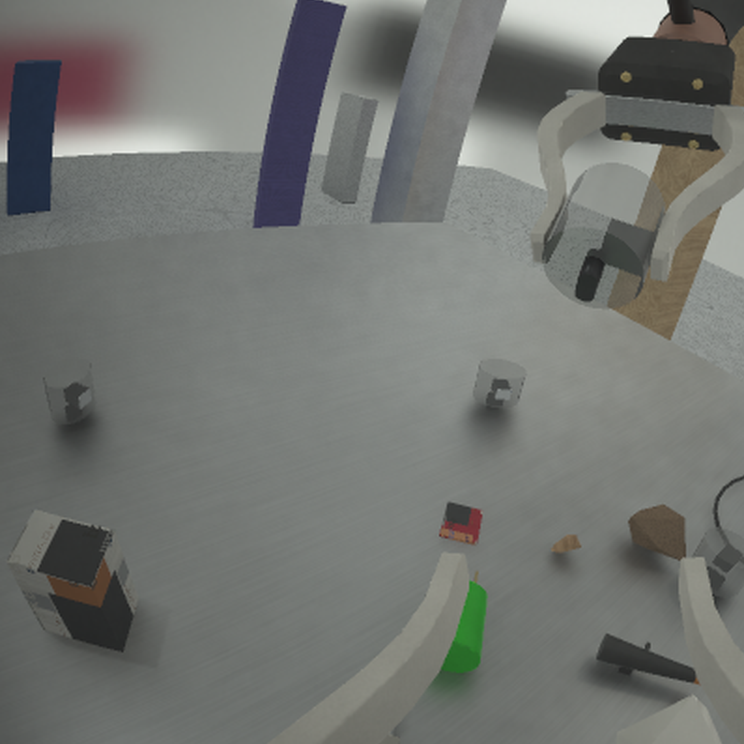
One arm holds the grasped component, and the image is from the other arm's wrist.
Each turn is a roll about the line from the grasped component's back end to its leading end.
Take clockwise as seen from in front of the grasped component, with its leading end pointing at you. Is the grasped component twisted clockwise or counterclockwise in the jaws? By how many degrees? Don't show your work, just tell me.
14 degrees clockwise
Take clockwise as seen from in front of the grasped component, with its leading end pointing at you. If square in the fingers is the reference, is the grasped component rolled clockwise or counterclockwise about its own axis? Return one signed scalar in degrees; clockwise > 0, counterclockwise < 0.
14
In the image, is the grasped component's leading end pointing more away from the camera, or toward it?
toward
